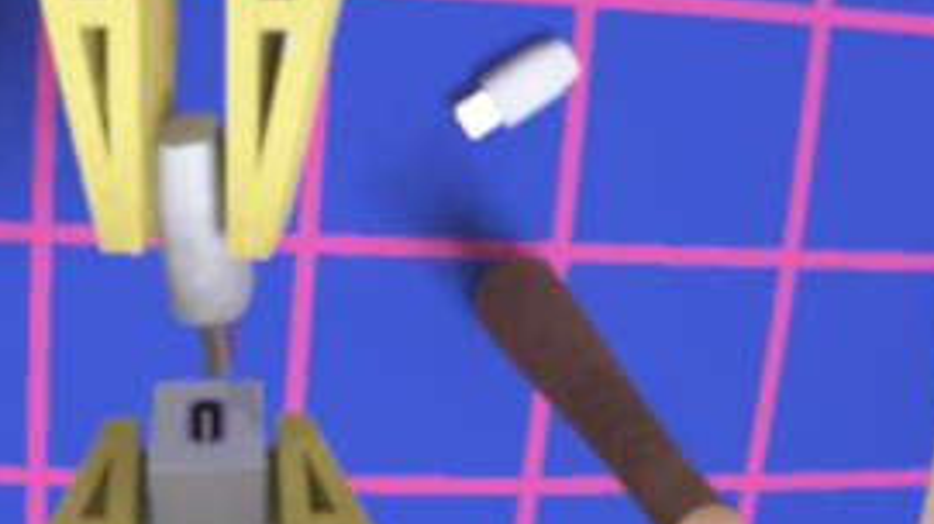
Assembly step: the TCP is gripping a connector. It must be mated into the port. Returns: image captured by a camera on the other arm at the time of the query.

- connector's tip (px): [222, 357]
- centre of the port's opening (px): [206, 421]
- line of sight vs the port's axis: 58.6°
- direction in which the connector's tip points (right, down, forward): [0.12, 0.90, 0.42]
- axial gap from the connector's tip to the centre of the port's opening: 9 mm
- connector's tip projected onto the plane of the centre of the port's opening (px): [225, 433]
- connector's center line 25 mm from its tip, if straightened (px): [216, 126]
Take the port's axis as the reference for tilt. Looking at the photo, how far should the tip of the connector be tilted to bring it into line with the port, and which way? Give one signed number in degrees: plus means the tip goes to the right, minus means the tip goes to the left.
-6.0°
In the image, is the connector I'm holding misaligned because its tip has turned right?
Yes
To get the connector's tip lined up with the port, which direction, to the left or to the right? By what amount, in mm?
left, 2 mm
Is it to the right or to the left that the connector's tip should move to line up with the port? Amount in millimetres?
left, 2 mm
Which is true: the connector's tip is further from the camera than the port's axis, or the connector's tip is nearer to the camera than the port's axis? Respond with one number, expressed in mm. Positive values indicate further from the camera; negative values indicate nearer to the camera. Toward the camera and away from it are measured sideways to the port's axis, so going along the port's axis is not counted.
-3
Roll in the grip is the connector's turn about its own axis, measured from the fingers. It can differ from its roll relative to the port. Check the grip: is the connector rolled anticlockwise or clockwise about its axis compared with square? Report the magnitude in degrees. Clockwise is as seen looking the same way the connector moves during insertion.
anticlockwise, 0.2°
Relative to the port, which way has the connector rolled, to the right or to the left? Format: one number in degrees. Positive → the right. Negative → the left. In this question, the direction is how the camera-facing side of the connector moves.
-8.9
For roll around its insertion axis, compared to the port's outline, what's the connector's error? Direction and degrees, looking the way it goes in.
Clockwise 8.9°
